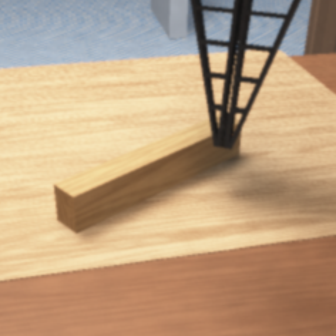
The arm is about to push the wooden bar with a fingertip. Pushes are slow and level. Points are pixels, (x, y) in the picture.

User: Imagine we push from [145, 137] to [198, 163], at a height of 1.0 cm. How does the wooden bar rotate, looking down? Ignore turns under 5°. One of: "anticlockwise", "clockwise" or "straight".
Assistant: clockwise
